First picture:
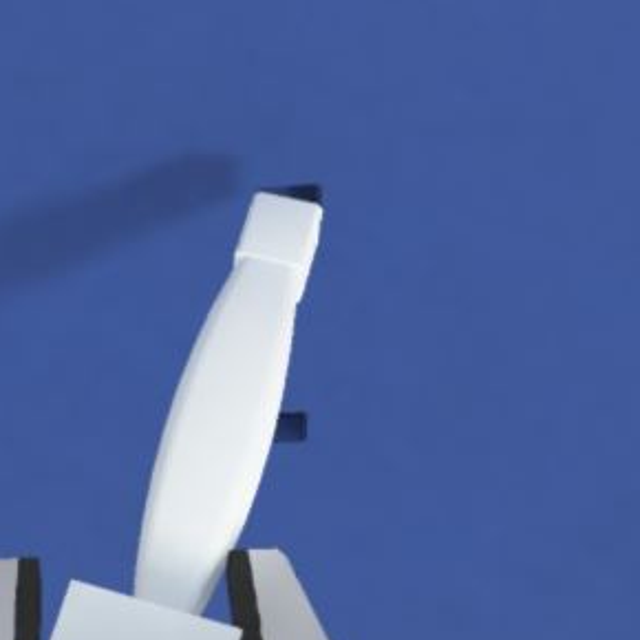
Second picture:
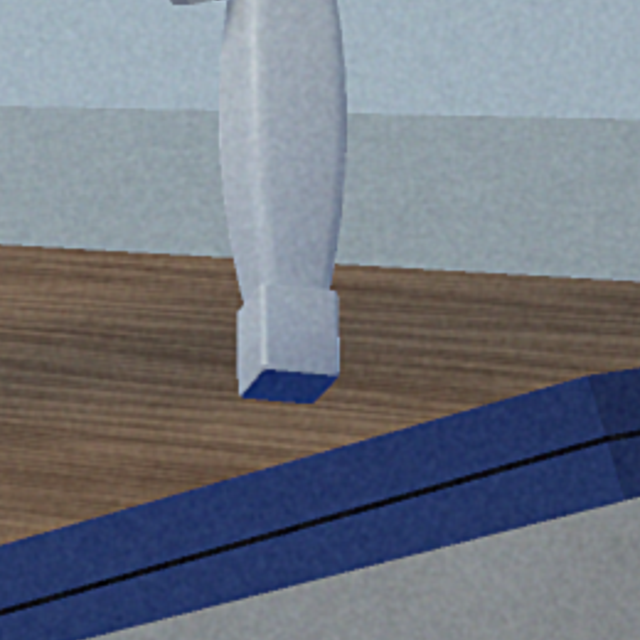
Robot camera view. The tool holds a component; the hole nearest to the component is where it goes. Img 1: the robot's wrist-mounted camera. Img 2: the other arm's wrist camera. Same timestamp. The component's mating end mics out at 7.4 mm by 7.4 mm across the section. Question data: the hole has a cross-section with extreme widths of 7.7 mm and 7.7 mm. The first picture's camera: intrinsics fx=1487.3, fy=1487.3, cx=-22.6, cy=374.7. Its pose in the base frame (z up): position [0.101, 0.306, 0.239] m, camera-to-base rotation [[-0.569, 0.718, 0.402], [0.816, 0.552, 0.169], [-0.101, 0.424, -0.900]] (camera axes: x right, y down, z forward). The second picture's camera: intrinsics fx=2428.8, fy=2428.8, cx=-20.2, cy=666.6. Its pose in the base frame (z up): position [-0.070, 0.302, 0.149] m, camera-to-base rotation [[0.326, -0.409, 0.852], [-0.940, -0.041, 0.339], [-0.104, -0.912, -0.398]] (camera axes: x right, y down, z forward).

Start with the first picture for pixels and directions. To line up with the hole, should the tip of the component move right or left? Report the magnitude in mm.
0.3 mm right

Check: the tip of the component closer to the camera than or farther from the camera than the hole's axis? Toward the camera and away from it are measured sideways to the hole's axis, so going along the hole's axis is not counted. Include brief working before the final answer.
The first picture: tip at (286, 216), hole at (288, 208)
The second picture: tip at (288, 387), hole at (263, 529)
Let g be the gap along the axis, d the offset away from the first picture's camera, and s the offset to the right in the first picture
s ≈ -0.3 mm
In the first picture it looks 0.9 mm out along the axis: 0.74 g + 0.67 d = 0.9
In the second picture it looks 11.7 mm out along the axis: 1.0 g - 0.08 d + 0.04 s = 11.7
Solving: g = 10.9 mm, d = -10.7 mm
Answer: closer

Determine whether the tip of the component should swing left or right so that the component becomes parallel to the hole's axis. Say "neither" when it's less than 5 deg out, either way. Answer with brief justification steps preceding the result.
Tip at (286, 216)
30 mm back along its center line: (212, 453)
If it were straight, that would be at (312, 444)
The difference has a component of 101.1 px left
At about 10.23 px/mm, that's 101.1 / 10.23 = 9.9 mm
Its rear end leans asin(9.9 / 30) = 19° that way, so its tip points right
Answer: left

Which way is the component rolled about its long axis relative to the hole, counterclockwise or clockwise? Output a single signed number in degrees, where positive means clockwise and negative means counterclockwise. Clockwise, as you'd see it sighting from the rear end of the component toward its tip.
3

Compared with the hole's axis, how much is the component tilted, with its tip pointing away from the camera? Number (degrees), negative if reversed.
-5

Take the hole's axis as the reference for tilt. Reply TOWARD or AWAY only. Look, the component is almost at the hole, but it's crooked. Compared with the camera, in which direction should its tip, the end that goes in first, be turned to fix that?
AWAY
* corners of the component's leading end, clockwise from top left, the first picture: (254, 189), (323, 204), (317, 243), (251, 228)
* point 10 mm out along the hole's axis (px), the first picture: (295, 272)
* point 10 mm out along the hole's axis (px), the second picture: (234, 427)
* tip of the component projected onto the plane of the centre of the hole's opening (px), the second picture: (322, 503)
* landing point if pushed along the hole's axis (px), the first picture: (278, 145)

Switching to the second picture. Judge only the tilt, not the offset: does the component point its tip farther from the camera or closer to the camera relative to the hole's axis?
closer

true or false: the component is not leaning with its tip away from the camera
true

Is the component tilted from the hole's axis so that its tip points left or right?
left

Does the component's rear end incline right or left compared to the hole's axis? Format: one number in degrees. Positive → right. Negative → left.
14
